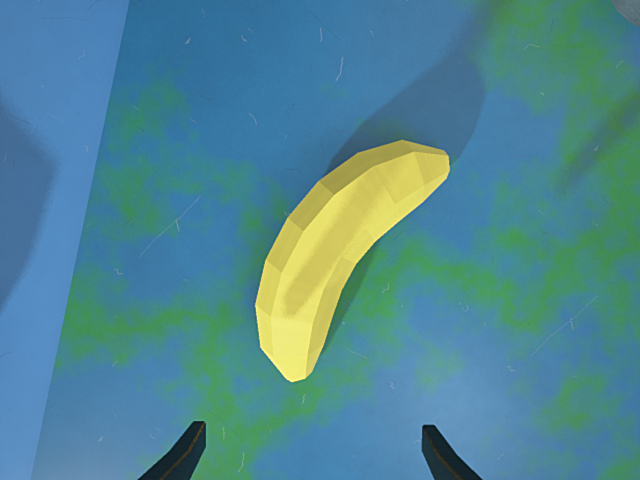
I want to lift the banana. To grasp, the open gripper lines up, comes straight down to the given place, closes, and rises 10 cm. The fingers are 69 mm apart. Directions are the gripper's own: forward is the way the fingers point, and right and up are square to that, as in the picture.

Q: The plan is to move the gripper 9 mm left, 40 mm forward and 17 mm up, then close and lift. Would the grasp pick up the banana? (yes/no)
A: yes
